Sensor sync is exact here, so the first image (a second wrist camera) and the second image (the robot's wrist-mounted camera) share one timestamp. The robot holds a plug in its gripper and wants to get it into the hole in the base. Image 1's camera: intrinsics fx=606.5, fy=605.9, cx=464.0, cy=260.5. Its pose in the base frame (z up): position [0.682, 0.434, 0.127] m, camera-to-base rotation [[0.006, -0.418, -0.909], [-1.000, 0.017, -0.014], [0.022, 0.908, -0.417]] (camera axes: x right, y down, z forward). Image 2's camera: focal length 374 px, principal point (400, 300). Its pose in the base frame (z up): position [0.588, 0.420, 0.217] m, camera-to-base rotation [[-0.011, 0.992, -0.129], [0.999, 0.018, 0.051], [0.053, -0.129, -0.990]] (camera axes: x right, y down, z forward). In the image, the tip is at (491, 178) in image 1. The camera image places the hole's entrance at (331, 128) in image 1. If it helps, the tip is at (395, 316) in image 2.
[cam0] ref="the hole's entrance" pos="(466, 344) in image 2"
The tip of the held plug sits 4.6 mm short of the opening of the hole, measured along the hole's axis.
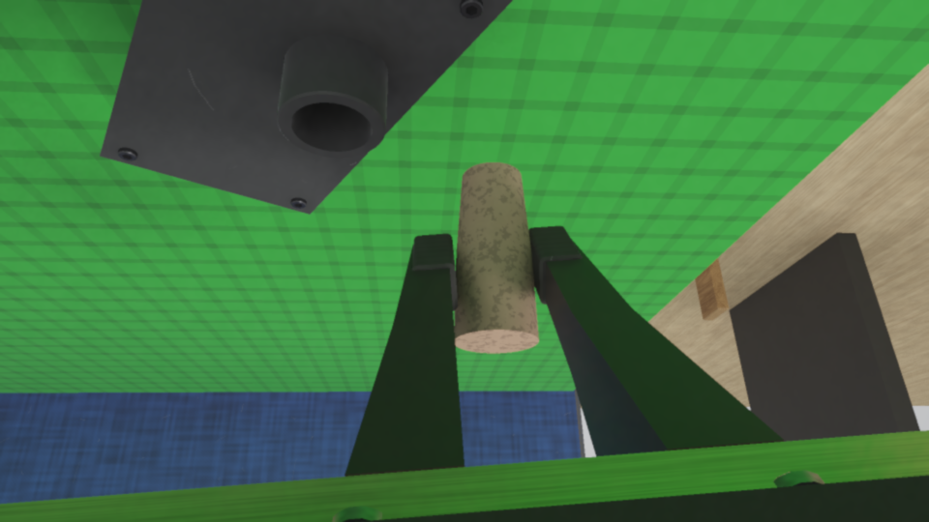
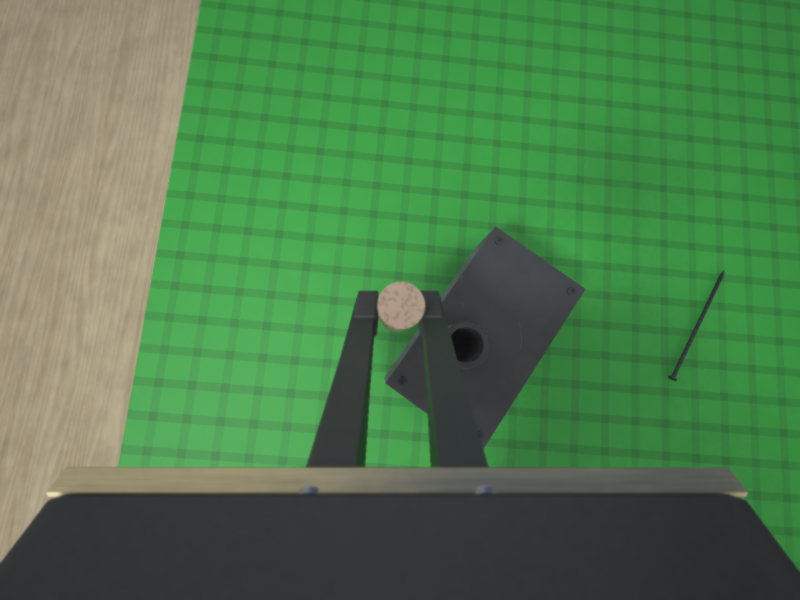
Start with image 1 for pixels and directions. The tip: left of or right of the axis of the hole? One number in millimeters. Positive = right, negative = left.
+32.2

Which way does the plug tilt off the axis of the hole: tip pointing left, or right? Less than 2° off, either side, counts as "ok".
ok

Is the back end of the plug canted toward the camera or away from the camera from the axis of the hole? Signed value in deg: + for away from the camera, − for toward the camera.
+1

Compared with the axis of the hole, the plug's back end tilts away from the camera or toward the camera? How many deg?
1° away

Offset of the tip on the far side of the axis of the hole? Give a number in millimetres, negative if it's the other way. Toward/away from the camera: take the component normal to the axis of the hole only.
+9.0

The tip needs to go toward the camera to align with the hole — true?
yes
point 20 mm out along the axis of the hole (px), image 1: (324, 219)
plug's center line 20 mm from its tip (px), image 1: (494, 266)
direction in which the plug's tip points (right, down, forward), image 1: [-0.01, -0.92, 0.40]
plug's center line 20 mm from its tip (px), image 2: (398, 310)
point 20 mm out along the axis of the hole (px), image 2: (478, 344)
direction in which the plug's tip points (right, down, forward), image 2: [-0.07, 0.15, 0.99]
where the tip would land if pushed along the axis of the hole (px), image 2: (394, 317)
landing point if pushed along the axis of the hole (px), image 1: (490, 159)

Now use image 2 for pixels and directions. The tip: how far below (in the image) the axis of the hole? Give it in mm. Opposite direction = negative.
-11.8

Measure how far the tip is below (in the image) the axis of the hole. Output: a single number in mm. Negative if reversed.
-11.8
